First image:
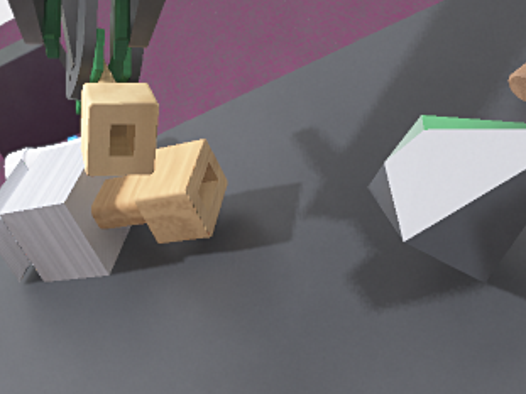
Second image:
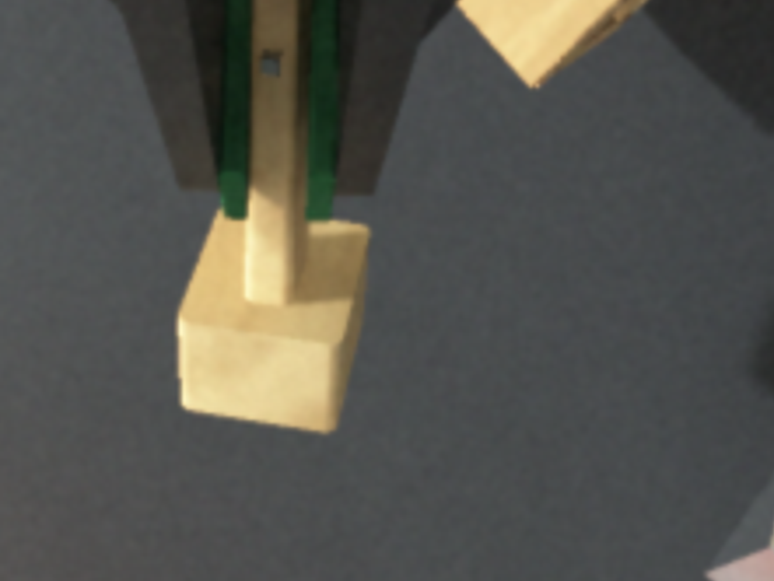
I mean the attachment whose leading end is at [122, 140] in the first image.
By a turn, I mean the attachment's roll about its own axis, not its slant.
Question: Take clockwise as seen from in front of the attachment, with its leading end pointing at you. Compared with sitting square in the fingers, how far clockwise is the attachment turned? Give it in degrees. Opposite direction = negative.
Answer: -10
